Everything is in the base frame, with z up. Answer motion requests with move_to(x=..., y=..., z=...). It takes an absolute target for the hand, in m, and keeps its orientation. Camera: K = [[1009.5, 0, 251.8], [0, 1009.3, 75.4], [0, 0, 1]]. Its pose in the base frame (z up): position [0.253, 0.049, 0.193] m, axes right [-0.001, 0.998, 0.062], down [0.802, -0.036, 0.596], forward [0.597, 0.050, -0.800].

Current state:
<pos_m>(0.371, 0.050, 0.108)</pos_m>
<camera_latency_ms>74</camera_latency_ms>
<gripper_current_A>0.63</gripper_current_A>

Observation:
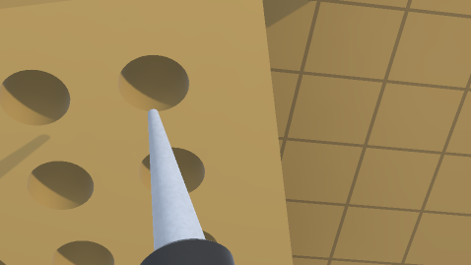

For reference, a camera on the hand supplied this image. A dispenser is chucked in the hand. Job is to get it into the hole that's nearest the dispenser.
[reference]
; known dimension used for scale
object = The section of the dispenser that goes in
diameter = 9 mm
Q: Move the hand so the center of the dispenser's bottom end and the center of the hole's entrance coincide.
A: move_to(x=0.374, y=0.050, z=0.096)
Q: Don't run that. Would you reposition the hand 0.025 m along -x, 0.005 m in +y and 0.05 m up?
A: move_to(x=0.346, y=0.055, z=0.158)
